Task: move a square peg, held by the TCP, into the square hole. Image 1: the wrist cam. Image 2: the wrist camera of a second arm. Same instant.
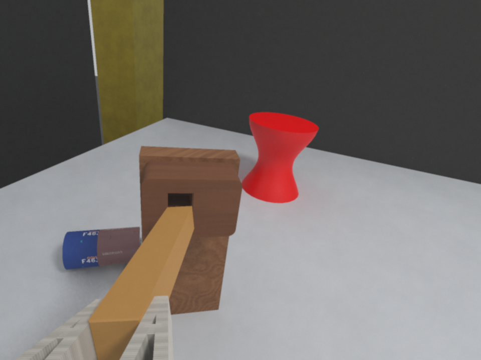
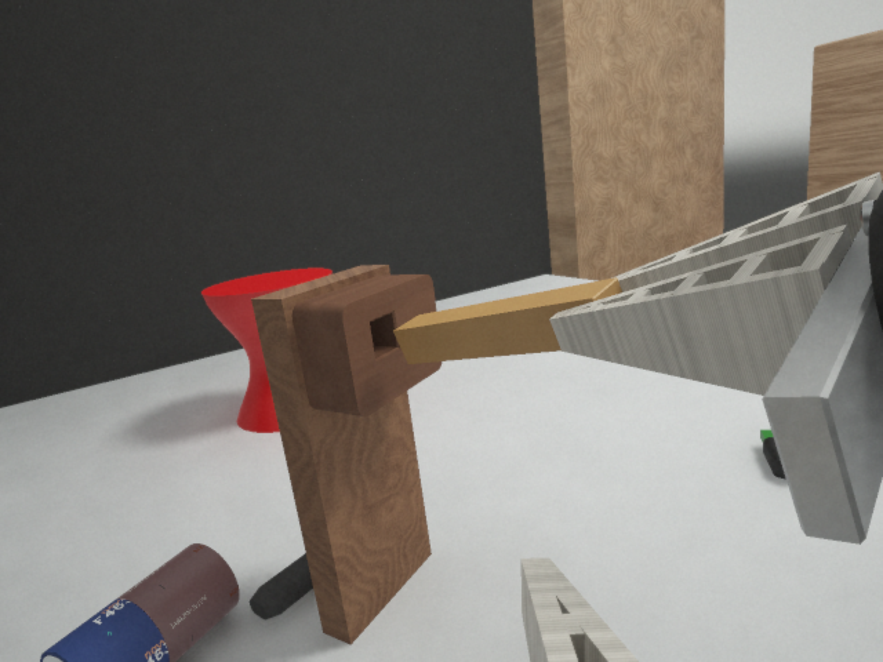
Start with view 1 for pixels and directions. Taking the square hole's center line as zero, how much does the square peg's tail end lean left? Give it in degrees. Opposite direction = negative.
13
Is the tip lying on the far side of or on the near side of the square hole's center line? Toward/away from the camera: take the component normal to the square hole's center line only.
Far side
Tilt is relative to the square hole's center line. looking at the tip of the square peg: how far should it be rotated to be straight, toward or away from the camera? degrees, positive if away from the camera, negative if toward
-14°
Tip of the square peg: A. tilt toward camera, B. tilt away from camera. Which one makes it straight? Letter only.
A
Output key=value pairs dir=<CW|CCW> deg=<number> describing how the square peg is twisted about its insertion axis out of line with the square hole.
dir=CCW deg=9
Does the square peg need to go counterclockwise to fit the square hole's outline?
No
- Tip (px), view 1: (181, 217)
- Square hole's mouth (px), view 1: (179, 204)
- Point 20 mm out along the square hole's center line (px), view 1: (181, 226)
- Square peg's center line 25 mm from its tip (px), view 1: (169, 241)
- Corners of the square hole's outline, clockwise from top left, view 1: (167, 194), (192, 194), (191, 213), (167, 214)
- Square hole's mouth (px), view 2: (385, 335)
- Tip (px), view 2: (412, 339)
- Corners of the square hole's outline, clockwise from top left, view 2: (371, 322), (393, 312), (398, 347), (376, 359)
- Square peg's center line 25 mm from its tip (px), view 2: (464, 332)
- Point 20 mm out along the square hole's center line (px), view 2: (434, 338)
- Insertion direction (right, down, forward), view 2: [-0.85, -0.04, 0.53]
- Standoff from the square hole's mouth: 11 mm
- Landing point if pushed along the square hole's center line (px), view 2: (386, 337)
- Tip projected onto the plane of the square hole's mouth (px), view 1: (180, 205)
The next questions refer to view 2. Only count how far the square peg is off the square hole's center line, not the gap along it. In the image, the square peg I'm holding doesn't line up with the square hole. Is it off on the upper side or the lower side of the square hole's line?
lower
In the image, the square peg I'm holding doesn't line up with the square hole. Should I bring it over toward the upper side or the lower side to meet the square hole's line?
upper
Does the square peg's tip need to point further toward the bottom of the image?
No
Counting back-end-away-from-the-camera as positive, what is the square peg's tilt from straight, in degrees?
-17 degrees
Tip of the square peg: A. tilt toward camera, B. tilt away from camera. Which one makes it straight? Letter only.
A
